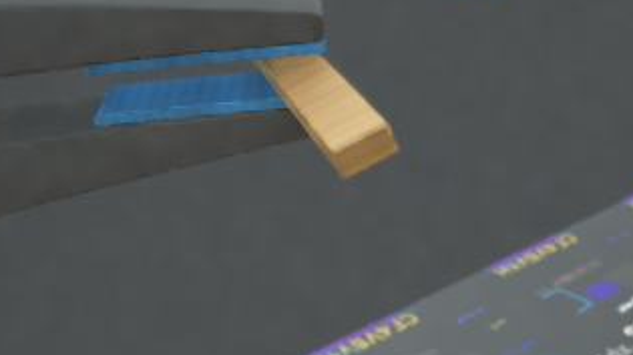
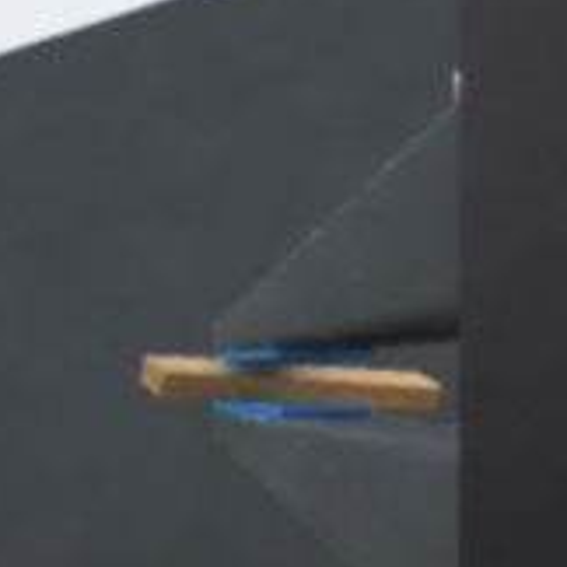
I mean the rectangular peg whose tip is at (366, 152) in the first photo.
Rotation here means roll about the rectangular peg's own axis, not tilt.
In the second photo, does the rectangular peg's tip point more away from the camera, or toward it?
Away

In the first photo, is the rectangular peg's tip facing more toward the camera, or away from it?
Toward

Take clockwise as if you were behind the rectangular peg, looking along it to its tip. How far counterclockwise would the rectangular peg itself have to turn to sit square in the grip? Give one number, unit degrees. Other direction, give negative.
19
